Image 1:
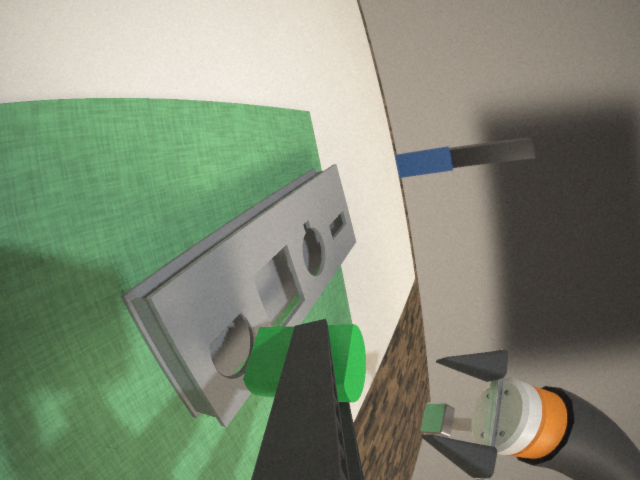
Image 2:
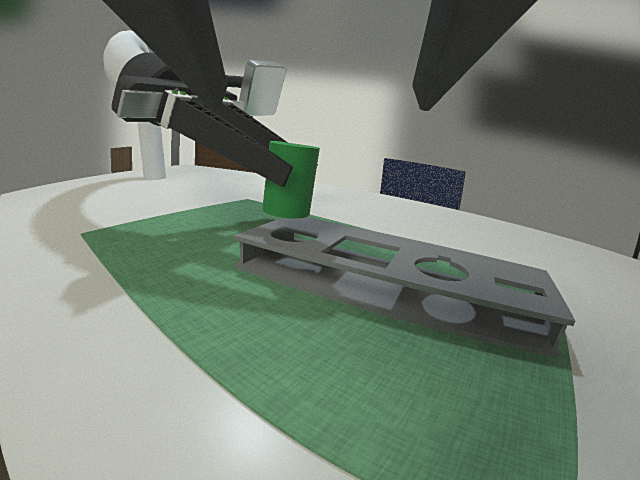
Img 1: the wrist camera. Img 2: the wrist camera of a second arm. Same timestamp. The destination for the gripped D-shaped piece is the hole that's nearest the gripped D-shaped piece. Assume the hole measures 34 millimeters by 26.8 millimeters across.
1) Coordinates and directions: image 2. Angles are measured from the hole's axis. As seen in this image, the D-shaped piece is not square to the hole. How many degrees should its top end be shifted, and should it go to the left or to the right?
4 degrees, to the left
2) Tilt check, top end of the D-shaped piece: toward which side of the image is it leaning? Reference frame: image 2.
Right
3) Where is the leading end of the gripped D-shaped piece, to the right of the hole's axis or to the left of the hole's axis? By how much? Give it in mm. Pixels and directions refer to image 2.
Left, 6.7 mm
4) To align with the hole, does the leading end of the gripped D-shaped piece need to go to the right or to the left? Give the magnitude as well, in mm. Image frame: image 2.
Right, 6.7 mm
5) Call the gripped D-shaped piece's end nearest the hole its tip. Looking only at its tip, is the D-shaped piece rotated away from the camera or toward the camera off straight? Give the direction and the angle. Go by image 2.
Away from the camera, 2°
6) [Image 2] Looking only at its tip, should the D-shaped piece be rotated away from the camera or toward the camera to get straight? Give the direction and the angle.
Toward the camera, 2°
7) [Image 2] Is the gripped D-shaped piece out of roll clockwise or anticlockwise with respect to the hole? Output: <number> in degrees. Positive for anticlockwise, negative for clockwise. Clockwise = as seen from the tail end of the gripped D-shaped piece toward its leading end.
21
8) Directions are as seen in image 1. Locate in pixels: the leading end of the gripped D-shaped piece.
[261, 361]
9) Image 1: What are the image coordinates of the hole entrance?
[234, 344]
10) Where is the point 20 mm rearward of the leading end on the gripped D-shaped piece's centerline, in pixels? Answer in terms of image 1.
[298, 362]
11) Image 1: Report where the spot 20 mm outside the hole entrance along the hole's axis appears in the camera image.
[266, 347]
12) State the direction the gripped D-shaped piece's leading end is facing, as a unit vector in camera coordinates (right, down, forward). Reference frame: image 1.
[-0.92, 0.13, 0.37]
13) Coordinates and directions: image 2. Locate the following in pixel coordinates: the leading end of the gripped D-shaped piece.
[286, 210]
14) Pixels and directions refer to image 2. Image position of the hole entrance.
[294, 233]
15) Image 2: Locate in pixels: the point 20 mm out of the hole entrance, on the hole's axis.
[295, 206]
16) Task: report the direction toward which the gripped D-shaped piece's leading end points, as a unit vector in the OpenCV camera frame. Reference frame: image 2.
[-0.15, 0.92, 0.36]
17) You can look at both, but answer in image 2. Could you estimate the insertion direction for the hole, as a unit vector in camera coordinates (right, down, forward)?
[-0.08, 0.94, 0.32]
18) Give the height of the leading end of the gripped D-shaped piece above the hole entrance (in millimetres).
17.2 mm
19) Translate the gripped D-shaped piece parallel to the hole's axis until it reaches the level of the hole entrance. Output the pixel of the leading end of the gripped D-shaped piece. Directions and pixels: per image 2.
[285, 234]
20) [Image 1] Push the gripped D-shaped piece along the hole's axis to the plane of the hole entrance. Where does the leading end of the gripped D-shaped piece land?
[234, 358]
